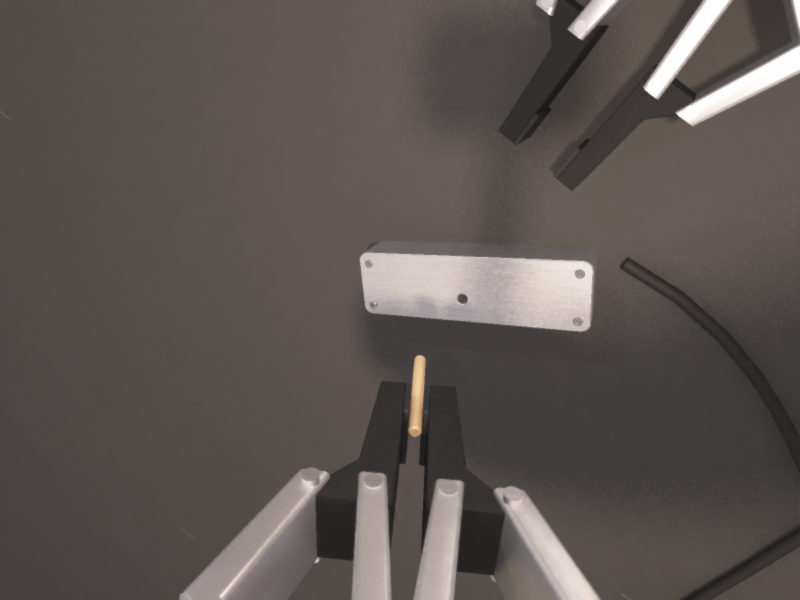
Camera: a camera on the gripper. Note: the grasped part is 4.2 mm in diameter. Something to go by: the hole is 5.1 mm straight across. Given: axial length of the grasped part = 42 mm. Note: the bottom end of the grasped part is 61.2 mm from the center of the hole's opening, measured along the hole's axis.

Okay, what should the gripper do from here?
Tilt the grasped part's tail end 18 deg left, pivoting on its tip. Move the grasped part 0.9 mm left and 0.5 mm toward the bottom of the picture. Then slide it straight in.
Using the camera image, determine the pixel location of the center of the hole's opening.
[462, 299]
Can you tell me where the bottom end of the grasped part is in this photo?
[420, 359]
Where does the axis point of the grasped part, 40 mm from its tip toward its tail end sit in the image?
[415, 427]
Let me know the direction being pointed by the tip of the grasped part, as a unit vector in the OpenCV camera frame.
[0.08, -0.42, 0.91]
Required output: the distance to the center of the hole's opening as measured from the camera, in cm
25.3 cm
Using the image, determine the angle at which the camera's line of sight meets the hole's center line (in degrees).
28 deg
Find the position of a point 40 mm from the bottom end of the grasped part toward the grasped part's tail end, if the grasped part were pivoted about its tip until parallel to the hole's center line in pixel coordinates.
[376, 419]
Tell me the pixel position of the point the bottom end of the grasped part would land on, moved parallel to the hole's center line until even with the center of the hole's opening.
[464, 298]
